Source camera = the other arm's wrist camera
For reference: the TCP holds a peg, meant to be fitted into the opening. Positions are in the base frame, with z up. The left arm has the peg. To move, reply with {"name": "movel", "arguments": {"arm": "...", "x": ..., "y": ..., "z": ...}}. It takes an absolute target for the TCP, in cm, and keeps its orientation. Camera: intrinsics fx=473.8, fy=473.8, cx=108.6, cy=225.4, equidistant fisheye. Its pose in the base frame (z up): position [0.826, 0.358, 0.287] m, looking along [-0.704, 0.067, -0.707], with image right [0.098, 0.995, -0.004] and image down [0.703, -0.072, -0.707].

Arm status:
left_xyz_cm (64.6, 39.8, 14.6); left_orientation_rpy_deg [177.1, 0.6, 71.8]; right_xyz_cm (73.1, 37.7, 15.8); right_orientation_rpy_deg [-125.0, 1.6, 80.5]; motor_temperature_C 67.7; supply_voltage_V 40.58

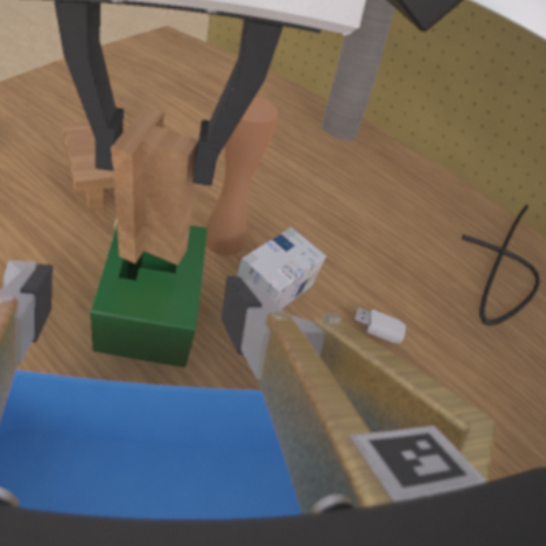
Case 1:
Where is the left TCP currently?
(64.6, 39.8, 14.6)
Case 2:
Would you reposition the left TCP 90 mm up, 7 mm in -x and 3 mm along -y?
{"name": "movel", "arguments": {"arm": "left", "x": 63.9, "y": 39.5, "z": 23.6}}
